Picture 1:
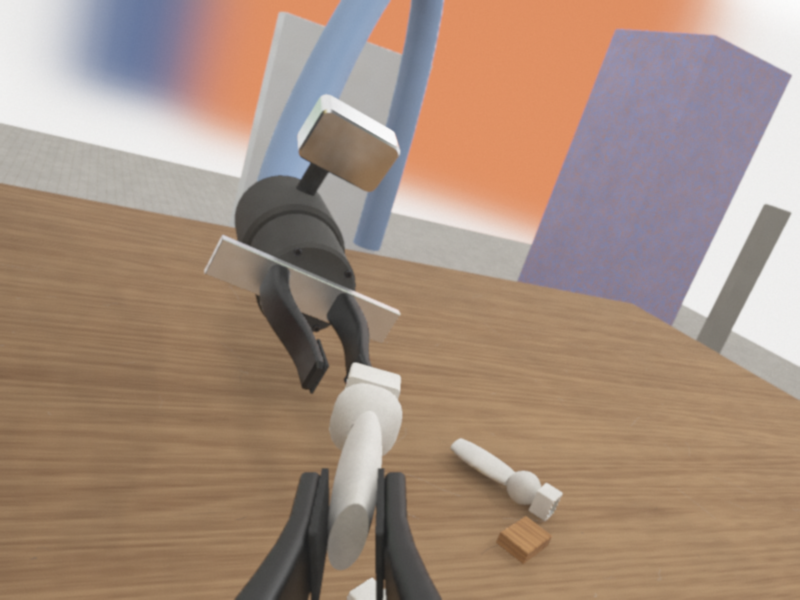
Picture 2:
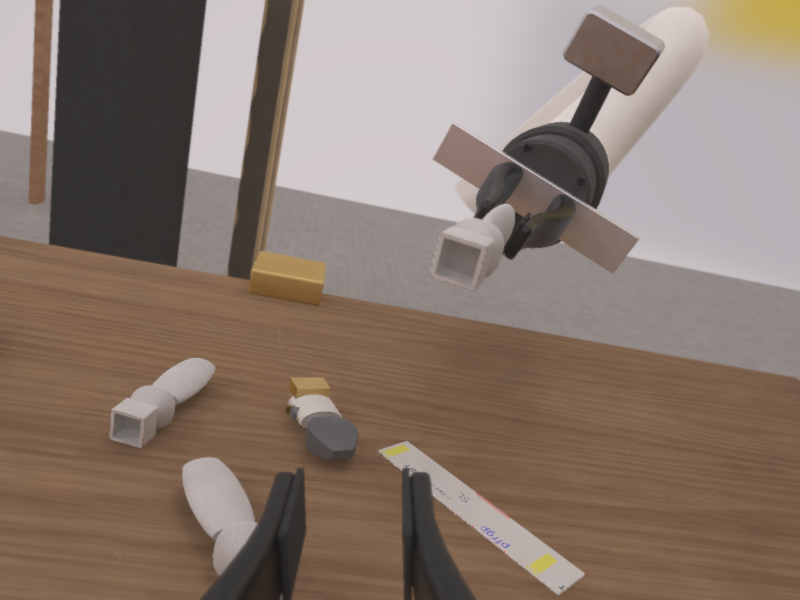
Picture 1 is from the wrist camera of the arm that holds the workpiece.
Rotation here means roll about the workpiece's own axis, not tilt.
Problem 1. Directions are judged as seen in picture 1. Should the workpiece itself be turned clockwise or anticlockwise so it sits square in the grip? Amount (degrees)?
16 degrees anticlockwise

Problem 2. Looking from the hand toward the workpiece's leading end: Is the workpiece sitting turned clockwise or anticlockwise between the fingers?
clockwise

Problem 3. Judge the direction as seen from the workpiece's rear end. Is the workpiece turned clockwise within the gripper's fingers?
yes

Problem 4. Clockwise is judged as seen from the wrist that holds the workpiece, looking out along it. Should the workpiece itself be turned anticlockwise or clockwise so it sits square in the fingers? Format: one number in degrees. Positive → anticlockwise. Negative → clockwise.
16
